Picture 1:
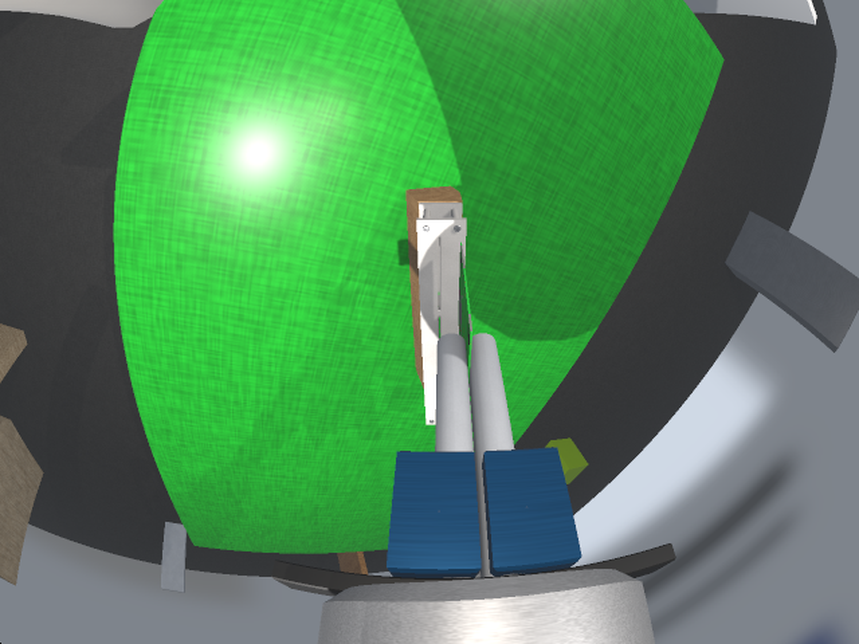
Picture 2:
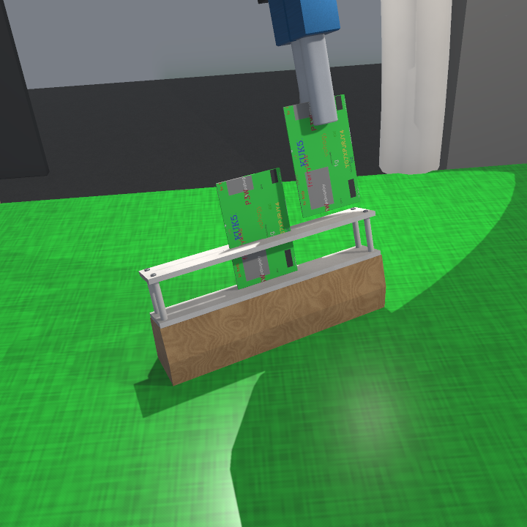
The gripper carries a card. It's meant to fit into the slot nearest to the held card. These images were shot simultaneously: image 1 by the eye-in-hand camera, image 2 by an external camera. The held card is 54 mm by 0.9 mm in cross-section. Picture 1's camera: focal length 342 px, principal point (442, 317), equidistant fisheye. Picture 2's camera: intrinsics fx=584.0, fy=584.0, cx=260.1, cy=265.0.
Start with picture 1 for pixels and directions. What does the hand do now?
Shift the card 12.9 mm to the left. Then slide it straight in.
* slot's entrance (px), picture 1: (439, 276)
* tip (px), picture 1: (459, 282)
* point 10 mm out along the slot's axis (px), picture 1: (439, 283)
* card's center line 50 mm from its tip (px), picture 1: (464, 330)
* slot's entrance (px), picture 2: (324, 220)
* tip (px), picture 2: (332, 209)
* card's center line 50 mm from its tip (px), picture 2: (321, 147)
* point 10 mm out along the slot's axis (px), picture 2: (323, 208)
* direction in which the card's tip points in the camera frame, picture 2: [0.19, 0.94, 0.27]
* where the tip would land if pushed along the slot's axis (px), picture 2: (334, 221)
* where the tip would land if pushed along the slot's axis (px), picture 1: (458, 274)
